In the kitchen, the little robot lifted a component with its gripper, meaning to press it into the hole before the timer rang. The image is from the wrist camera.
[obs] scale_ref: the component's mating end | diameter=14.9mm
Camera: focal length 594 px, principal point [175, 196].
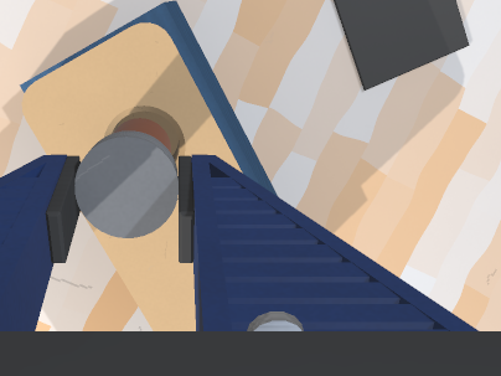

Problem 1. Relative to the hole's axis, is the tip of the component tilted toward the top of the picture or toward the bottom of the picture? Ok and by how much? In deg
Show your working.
Tip at [140, 148]
30 mm back along its center line: [132, 173]
If it were straight, that would be at [131, 172]
The difference has a component of 0.5 px toward the bottom of the picture
At about 5.09 px/mm, that's 0.5 / 5.09 = 0.1 mm
Its tail end leans asin(0.1 / 30) = 0° that way
So: 0 deg
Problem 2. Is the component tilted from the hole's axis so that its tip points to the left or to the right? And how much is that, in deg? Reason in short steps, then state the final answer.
Tip at [140, 148]
30 mm back along its center line: [132, 173]
If it were straight, that would be at [131, 172]
The difference has a component of 0.4 px to the right
At about 5.18 px/mm, that's 0.4 / 5.18 = 0.1 mm
Its tail end leans asin(0.1 / 30) = 0° that way
So: 0 deg
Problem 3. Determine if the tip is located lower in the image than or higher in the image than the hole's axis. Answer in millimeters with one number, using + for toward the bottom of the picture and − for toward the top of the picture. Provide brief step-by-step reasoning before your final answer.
Tip at [140, 148], hole at [144, 147]
Gap along the axis ≈ 1.2 mm
Pushed straight in, it lands at [140, 147]
Its miss has a component of 0.3 px toward the bottom of the picture
Scale that way ≈ 4.06 px/mm
Offset = 0.3 / 4.06 = 0.1 mm
So: +0.1
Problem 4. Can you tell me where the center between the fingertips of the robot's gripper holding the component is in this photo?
[130, 177]
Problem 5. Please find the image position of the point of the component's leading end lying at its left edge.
[112, 148]
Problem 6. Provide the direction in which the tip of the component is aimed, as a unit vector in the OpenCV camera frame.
[0.00, -0.24, 0.97]
